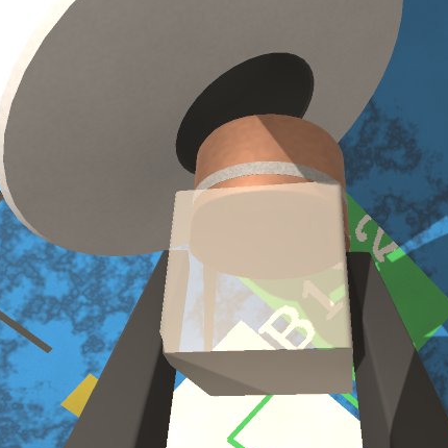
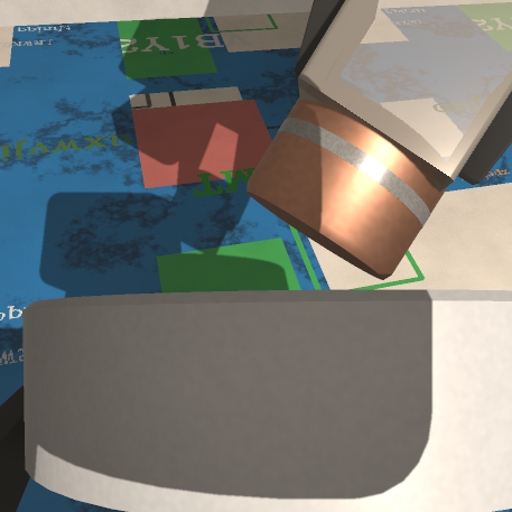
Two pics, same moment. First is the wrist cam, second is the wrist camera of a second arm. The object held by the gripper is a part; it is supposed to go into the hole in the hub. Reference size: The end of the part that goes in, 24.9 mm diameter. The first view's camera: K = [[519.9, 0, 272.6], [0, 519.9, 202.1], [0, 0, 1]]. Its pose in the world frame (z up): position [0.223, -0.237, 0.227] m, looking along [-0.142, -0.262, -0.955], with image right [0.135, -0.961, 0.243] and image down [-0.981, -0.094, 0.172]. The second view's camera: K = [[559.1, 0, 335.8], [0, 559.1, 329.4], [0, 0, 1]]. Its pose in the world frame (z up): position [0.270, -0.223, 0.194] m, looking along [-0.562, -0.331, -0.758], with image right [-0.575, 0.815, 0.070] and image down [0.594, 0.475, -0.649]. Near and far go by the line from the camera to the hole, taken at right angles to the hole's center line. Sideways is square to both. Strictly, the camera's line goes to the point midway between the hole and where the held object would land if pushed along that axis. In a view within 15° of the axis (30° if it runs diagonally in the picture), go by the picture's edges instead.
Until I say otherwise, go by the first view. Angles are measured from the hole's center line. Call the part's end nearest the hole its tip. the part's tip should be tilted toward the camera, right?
yes
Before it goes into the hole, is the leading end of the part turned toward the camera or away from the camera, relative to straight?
away
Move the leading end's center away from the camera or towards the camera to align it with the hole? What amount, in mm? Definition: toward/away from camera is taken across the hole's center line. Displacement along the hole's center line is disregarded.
away, 1.7 mm
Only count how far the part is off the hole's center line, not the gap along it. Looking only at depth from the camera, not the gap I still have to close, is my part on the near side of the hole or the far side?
It's on the near side.
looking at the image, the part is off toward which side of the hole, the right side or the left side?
the left side
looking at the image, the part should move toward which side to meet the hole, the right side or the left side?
the right side
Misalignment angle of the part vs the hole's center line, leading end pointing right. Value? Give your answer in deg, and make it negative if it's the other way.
30
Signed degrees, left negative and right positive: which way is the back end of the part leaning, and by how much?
-30°
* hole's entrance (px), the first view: (248, 120)
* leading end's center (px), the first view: (270, 158)
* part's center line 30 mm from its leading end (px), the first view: (268, 331)
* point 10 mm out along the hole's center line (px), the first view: (278, 157)
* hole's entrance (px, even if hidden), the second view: (306, 306)
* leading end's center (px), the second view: (316, 237)
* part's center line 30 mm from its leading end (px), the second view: (426, 60)
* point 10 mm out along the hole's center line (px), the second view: (305, 239)
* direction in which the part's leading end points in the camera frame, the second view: [-0.53, 0.84, 0.06]
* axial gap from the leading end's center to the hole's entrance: 10.1 mm
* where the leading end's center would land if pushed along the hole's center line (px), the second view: (316, 305)
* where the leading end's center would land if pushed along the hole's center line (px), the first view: (240, 120)
